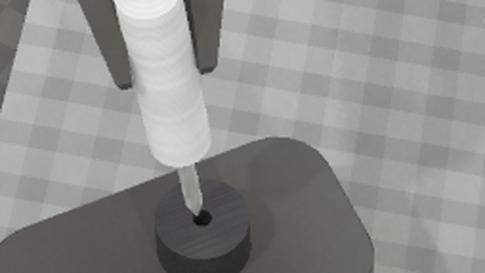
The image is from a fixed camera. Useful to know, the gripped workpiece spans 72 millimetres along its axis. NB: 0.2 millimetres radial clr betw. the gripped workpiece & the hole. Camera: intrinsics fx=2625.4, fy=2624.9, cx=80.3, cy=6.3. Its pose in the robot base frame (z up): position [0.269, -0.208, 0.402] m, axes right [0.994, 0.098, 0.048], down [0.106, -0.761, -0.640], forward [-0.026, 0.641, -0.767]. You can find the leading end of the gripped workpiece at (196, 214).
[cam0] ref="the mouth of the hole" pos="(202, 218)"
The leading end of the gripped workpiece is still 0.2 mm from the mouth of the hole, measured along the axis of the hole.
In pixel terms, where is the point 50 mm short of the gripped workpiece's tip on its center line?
(162, 60)
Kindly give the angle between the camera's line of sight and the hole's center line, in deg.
33°
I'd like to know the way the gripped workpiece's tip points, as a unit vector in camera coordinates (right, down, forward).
[0.15, 0.57, 0.81]
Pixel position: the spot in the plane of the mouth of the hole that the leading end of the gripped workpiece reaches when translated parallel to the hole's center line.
(197, 215)
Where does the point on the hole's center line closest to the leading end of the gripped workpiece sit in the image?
(202, 217)
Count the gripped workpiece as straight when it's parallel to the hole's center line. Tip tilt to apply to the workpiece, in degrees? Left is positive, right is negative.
+5°
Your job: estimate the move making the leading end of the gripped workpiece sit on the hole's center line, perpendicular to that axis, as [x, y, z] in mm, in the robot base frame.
[0.9, -0.5, 0.1]
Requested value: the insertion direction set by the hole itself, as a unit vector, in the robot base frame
[0.11, 0.06, -0.99]
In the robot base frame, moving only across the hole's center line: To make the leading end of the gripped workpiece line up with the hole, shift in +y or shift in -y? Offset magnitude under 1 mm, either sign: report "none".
none
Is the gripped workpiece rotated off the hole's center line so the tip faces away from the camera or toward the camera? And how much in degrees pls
away, 2°
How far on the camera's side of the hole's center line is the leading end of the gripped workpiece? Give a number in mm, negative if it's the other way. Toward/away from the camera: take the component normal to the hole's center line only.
-1
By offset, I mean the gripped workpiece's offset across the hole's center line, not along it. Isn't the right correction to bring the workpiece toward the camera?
Yes
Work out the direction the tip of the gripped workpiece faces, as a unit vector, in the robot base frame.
[0.19, 0.10, -0.98]
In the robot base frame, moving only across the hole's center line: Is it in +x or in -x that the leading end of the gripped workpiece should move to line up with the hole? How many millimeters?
+x, 1 mm
